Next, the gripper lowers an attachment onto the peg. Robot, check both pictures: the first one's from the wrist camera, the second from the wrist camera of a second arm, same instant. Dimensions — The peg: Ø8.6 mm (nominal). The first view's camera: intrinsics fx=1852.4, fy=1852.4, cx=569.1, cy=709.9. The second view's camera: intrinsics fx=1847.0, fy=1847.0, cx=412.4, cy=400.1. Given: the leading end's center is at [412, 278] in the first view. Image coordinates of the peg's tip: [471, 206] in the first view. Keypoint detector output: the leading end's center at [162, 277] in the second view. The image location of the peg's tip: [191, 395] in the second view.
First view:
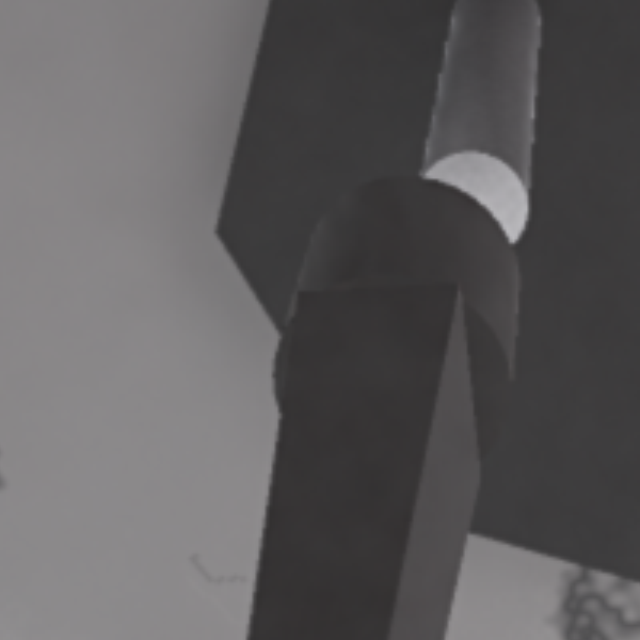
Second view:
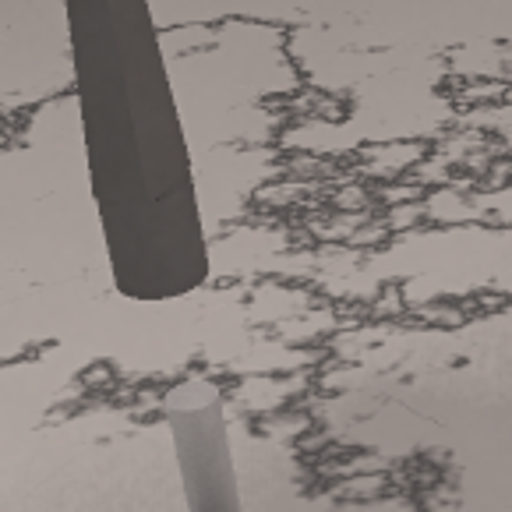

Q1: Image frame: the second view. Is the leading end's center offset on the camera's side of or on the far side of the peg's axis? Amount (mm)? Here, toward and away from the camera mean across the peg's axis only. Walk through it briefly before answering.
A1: The second view: leading end at [162, 277], peg at [191, 395]
The first view: leading end at [412, 278], peg at [471, 206]
Let g be the gap along the axis, d the offset away from the second view's camera, and s the offset to the right in the second view
s ≈ -0.7 mm
In the second view it looks 18.8 mm out along the axis: 0.85 g + 0.53 d = 18.8
In the first view it looks 5.3 mm out along the axis: 0.37 g - 0.63 d - 0.68 s = 5.3
Solving: g = 19.7 mm, d = 3.9 mm
Answer: far side, 3.9 mm
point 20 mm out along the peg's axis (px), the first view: [457, 316]
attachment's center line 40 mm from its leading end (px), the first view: [353, 599]
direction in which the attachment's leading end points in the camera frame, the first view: [0.01, -0.60, 0.80]
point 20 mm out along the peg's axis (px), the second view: [169, 286]
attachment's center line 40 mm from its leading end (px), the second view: [112, 33]
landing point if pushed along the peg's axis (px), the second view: [184, 384]
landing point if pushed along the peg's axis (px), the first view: [432, 173]

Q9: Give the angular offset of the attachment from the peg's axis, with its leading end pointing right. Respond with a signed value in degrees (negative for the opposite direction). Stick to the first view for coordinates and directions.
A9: 0
